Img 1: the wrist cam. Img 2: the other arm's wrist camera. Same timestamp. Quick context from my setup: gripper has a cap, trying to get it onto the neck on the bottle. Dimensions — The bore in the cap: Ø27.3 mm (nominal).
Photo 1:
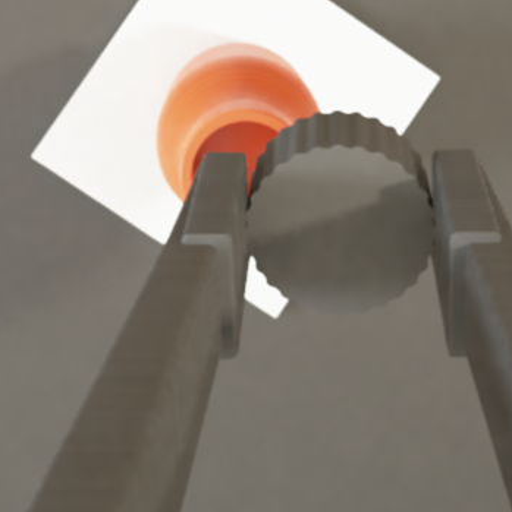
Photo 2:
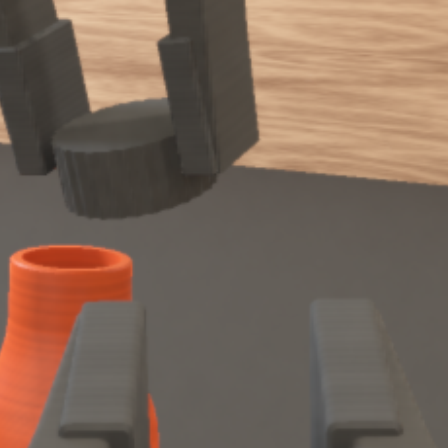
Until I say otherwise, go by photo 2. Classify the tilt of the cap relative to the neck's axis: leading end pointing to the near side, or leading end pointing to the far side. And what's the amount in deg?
10° to the far side
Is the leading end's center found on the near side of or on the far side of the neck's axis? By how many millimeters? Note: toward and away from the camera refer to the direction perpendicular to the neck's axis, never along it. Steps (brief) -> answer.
Photo 2: leading end at (141, 188), neck at (71, 257)
Photo 1: leading end at (339, 191), neck at (245, 174)
Let g be the gap along the axis, d the offset away from photo 2's camera, and s the offset to the right in photo 2
s ≈ 14.0 mm
In photo 2 it looks 14.5 mm out along the axis: 0.98 g + 0.22 d = 14.5
In photo 1 it looks 5.1 mm out along the axis: 0.21 g - 0.88 d - 0.43 s = 5.1
Solving: g = 16.7 mm, d = -8.6 mm
Final answer: 8.6 mm to the near side
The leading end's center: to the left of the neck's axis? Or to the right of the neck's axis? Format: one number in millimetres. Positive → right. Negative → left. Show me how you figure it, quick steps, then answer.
Leading end at (141, 188), neck at (71, 257)
Gap along the axis ≈ 16.8 mm
Pushed straight on, it lands at (138, 269)
Its miss has a component of 67.4 px right
Scale that way ≈ 4.81 px/mm
Offset = 67.4 / 4.81 = 14.0 mm
Final answer: 14.0
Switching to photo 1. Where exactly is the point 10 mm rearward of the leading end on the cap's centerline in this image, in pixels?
(339, 219)
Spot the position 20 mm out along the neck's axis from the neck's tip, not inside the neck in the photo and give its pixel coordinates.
(248, 199)
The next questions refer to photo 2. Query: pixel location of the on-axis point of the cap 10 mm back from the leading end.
(132, 142)
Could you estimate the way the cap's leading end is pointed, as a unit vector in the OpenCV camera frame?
[0.19, 0.95, 0.24]
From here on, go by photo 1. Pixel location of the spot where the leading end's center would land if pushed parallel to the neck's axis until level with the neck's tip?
(329, 171)
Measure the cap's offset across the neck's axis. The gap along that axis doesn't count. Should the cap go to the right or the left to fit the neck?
It should go to the left.
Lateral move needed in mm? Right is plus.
-16.5 mm
